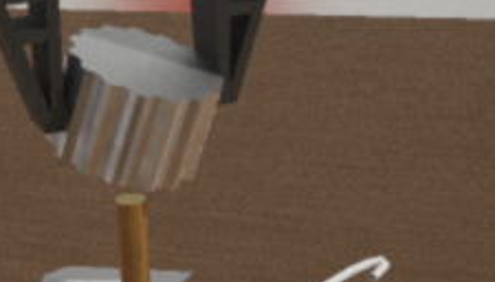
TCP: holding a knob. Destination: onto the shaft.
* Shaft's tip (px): [130, 199]
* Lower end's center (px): [121, 146]
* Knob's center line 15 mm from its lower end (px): [144, 67]
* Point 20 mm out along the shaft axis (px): [123, 82]
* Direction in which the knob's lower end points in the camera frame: [-0.26, 0.91, 0.34]
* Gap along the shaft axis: 8 mm
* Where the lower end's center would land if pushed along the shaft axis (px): [123, 192]
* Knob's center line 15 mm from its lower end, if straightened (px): [115, 59]

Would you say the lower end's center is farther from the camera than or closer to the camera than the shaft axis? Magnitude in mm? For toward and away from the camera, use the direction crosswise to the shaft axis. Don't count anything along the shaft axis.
Farther, 3 mm

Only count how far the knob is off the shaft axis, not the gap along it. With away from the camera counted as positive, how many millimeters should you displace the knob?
-3 mm

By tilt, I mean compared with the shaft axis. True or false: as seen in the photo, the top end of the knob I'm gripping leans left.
False

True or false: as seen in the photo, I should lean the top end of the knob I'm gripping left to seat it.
True

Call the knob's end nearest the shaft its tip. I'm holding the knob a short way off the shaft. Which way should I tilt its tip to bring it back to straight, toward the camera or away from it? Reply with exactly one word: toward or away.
toward
